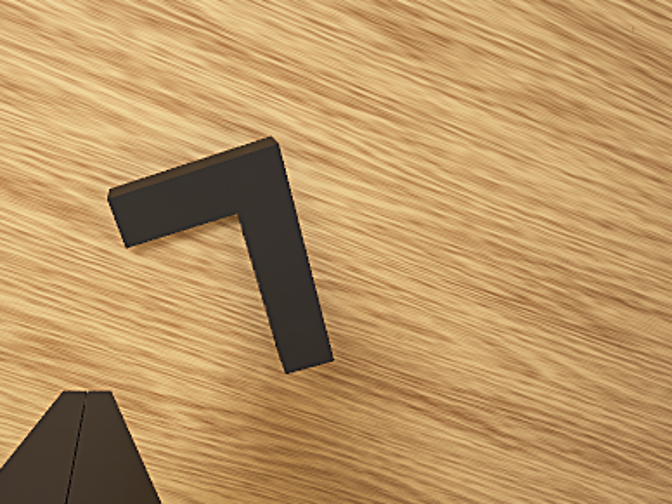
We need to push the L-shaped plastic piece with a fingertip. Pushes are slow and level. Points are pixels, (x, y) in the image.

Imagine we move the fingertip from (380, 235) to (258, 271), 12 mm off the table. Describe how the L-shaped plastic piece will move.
It slides, and turns clockwise by about 20° (seen from above).
